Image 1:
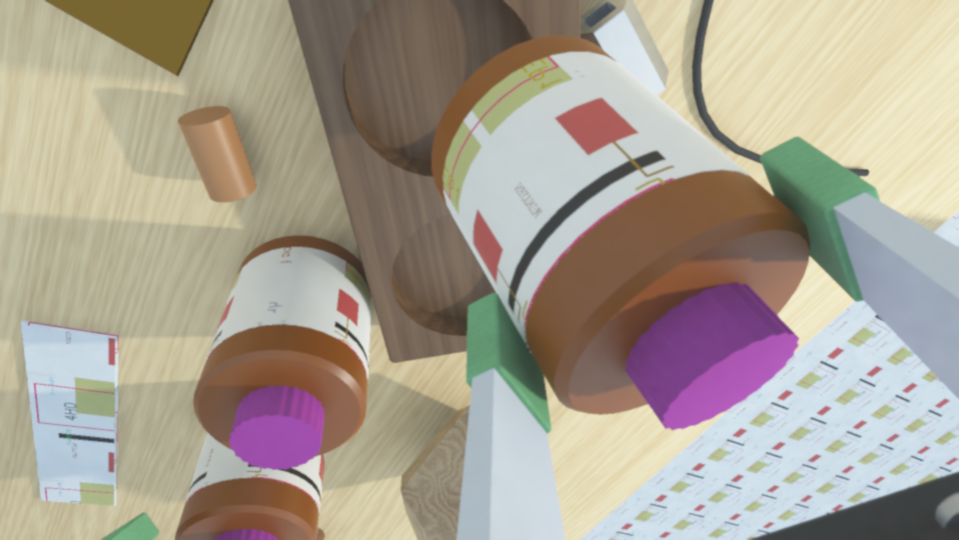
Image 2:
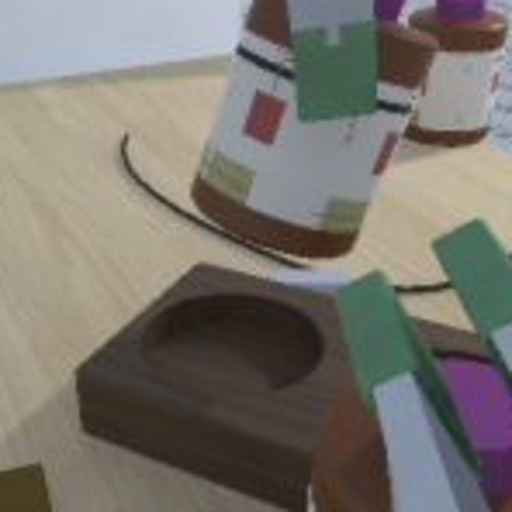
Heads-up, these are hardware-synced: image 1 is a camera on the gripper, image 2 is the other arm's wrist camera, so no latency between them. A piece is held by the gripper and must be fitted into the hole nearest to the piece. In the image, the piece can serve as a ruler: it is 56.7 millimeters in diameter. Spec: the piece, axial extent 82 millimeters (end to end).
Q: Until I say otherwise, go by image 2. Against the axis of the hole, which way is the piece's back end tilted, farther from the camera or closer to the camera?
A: farther
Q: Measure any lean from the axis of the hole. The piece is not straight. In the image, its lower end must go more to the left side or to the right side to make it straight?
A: right
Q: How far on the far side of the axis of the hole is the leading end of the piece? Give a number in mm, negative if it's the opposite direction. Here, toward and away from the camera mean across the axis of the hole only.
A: 16.3
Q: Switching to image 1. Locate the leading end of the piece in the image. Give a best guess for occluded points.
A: (527, 136)
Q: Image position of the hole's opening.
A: (443, 88)
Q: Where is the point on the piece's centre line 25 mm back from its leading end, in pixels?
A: (573, 192)
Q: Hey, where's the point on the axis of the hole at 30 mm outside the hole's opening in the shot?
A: (451, 125)
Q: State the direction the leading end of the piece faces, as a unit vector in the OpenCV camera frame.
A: [-0.39, -0.69, 0.61]
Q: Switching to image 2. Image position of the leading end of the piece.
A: (270, 223)
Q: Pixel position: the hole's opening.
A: (231, 340)
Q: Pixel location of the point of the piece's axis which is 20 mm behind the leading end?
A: (291, 166)
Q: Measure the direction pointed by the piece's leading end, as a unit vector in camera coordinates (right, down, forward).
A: [-0.30, 0.86, 0.41]
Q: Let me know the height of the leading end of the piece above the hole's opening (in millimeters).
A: 36.5
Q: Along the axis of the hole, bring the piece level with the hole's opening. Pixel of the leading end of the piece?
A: (266, 315)
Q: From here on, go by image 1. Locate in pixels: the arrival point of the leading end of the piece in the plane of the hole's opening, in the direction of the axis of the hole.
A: (505, 90)
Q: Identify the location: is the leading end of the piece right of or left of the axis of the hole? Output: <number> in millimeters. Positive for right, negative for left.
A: 18.4
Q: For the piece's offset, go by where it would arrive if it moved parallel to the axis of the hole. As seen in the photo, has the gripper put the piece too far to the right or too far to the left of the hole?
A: It has put it too far to the right.
